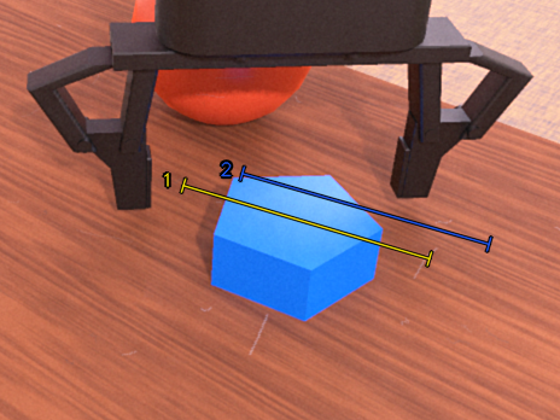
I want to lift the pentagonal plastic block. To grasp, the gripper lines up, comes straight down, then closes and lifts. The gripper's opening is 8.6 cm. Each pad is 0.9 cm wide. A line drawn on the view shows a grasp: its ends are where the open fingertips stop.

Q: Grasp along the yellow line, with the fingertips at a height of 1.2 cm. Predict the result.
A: It's held firmly, and lifts cleanly.
